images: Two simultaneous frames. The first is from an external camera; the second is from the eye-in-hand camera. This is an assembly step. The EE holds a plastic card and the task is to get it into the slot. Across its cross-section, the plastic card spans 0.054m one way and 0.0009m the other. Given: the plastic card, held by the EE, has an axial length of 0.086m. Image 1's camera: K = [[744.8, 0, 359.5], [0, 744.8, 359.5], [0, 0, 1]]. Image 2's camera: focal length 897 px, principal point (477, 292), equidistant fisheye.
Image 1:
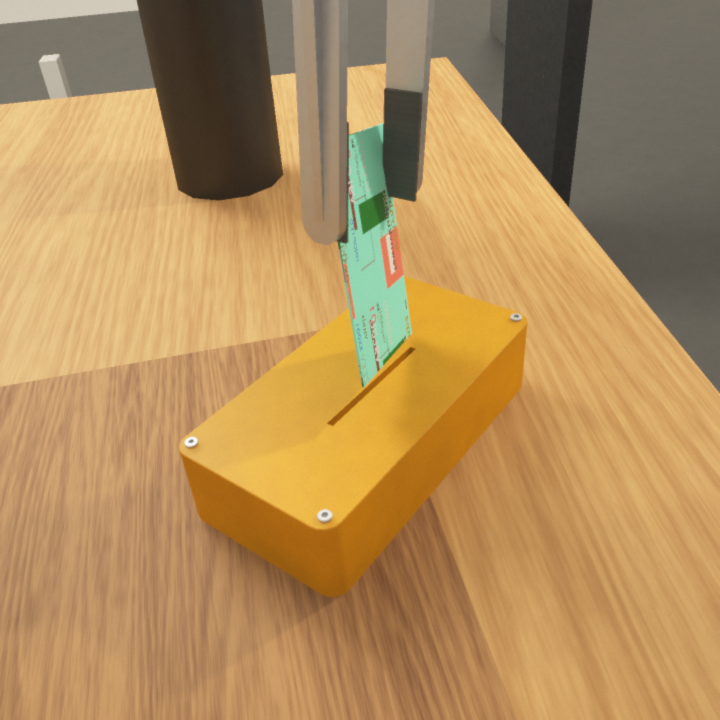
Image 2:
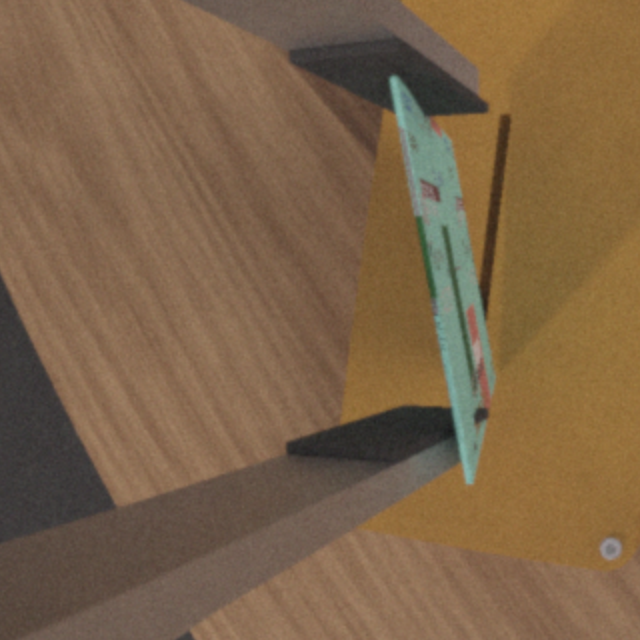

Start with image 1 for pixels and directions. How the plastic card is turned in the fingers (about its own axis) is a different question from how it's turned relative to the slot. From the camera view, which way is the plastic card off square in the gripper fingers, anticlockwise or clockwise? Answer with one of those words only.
anticlockwise

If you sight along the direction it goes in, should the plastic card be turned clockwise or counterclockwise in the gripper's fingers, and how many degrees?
Clockwise, 10 degrees

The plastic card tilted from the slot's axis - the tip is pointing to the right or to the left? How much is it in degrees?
5° right

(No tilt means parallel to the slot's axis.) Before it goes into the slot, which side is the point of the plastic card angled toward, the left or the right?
It's angled toward the right.

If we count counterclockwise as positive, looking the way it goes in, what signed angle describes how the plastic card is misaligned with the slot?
16°

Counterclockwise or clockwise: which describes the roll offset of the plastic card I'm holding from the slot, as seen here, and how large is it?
Counterclockwise, 16°.

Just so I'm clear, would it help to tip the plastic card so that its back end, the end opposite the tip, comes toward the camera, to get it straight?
Yes

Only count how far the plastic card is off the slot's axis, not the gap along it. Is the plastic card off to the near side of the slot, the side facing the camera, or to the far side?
far

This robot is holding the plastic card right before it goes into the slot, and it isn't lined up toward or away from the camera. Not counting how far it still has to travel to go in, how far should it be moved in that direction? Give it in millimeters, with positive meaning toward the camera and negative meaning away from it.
+6.0 mm

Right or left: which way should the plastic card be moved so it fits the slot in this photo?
left

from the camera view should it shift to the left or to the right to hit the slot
to the left
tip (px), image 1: (389, 358)
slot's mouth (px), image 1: (373, 384)
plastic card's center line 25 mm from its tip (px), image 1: (379, 298)
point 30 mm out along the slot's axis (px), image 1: (369, 321)
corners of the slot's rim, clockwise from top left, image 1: (326, 423), (410, 346), (416, 348), (332, 426)
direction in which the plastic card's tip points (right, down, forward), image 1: [0.15, 0.92, 0.36]
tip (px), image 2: (471, 260)
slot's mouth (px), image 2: (491, 228)
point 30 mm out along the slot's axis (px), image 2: (452, 200)
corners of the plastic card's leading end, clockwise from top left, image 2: (448, 148), (452, 147), (494, 371), (490, 372)
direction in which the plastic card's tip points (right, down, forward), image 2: [0.05, -0.07, 1.00]
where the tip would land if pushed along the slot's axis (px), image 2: (480, 265)
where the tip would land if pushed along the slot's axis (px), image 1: (389, 373)

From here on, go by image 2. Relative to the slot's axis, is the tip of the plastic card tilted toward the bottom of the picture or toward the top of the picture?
up

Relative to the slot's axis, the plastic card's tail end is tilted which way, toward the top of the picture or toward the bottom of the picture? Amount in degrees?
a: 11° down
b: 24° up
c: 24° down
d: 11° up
a

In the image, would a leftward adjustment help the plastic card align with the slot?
No

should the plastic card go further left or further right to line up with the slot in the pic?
further right

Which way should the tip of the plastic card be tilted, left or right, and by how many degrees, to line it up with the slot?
Right, 13 degrees

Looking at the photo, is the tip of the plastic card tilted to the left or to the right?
To the left.
